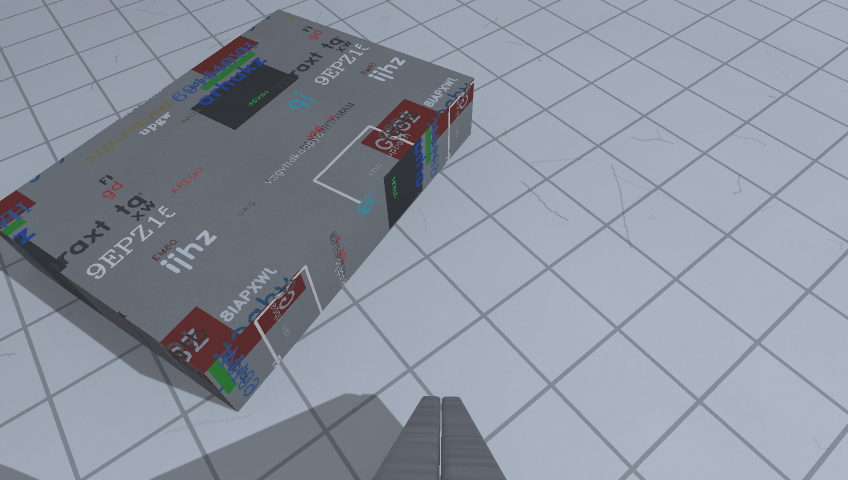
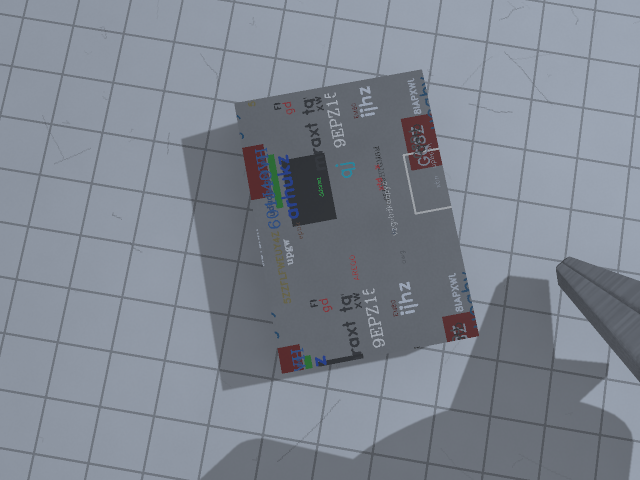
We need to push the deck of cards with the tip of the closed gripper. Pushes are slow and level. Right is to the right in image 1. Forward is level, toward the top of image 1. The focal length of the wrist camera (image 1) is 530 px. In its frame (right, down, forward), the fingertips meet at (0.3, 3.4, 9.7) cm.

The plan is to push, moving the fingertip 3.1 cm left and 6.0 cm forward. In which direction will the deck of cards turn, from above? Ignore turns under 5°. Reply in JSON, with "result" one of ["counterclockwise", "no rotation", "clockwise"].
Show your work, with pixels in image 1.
The push goes from (440, 425) to (313, 187).
In image 1, it goes mostly up.
The center of mass is at (262, 168).
The push's line passes right of the center of mass.
Pushing up, right of the center of mass, turns it counterclockwise.
Answer: {"result": "counterclockwise"}
